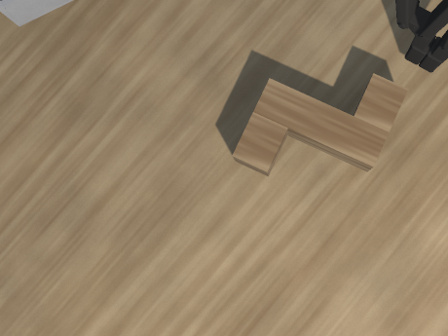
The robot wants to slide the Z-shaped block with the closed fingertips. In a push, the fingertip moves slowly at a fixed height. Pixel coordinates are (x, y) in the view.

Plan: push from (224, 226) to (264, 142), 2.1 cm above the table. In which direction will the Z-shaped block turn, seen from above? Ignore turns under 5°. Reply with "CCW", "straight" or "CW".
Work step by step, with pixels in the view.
In the view, it goes mostly up.
The center of mass is at (319, 126).
The push's line passes left of the center of mass.
Pushing up, left of the center of mass, turns it clockwise.
Answer: CW
